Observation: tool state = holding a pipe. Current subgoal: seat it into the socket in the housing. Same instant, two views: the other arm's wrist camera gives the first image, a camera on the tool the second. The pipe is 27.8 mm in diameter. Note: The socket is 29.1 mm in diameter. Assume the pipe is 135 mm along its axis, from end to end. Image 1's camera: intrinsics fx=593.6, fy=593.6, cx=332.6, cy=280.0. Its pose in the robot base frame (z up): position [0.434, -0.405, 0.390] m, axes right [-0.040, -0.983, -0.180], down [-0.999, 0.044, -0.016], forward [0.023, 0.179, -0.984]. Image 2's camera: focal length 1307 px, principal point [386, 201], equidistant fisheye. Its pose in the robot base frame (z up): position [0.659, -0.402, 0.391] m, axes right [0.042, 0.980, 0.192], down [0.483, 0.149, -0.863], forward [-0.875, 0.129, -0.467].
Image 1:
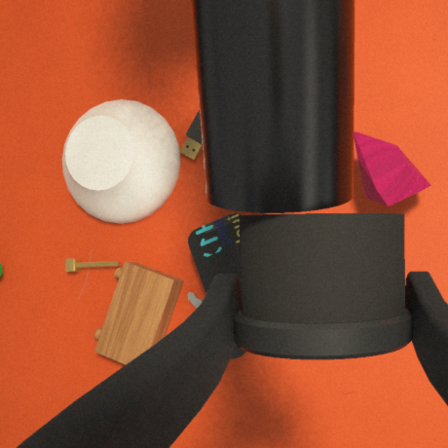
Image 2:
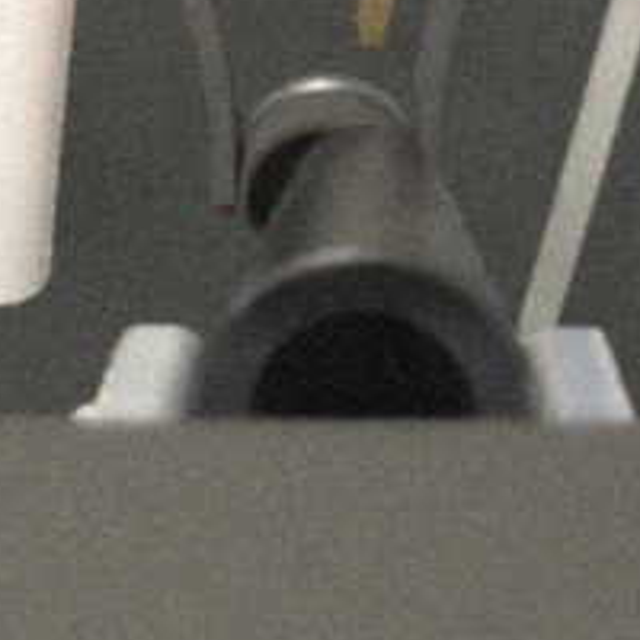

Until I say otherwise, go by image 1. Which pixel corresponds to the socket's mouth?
[322, 215]
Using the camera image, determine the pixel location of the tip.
[280, 195]
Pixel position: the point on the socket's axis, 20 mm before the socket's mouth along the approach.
[320, 111]
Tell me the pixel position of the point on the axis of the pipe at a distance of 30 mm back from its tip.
[274, 25]
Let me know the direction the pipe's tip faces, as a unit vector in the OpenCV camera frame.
[0.00, 0.94, 0.34]
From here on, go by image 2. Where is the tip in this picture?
[367, 201]
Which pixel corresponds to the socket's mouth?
[324, 205]
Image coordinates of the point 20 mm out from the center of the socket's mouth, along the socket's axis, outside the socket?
[321, 251]
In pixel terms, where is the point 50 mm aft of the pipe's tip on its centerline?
[366, 247]
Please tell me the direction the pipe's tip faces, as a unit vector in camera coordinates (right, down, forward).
[-0.01, -0.13, 0.99]
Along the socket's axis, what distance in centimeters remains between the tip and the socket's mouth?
0.4 cm
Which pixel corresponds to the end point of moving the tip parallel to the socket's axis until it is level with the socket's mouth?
[367, 193]
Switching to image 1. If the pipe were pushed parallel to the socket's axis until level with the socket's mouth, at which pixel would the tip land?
[281, 215]
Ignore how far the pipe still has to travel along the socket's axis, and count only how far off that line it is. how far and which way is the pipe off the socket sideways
8 mm left
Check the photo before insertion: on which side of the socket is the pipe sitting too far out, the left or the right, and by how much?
The left, 8 mm
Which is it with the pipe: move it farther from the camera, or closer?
Move it farther from the camera, 2 mm.
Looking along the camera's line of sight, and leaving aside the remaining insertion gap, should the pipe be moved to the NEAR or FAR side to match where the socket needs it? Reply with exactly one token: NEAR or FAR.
FAR
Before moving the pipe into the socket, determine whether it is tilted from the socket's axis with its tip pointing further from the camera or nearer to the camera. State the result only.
further
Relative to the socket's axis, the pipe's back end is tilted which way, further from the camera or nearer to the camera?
nearer
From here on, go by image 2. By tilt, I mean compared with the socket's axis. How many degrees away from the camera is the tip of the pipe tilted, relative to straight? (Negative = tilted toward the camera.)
15°
